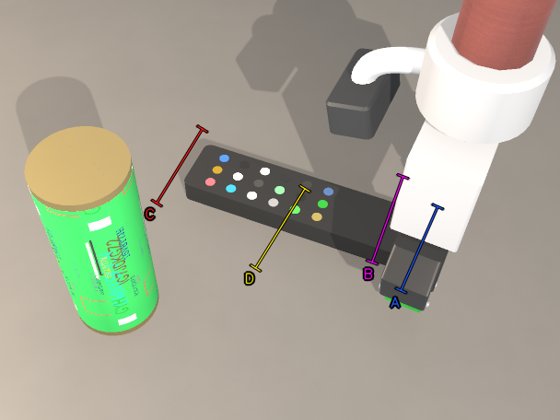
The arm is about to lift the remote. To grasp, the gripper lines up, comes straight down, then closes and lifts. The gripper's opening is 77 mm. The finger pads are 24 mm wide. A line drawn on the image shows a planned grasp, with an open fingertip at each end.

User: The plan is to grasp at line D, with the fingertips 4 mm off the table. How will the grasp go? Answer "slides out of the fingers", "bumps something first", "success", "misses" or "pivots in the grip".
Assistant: bumps something first
